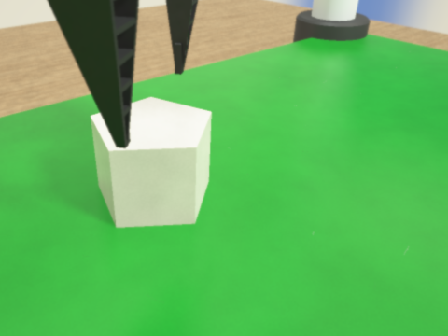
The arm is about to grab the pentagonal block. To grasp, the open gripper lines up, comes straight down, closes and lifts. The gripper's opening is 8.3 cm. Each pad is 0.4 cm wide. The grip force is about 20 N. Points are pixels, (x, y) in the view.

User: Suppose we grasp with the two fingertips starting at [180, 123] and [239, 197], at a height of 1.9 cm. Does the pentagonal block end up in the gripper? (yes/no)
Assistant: no
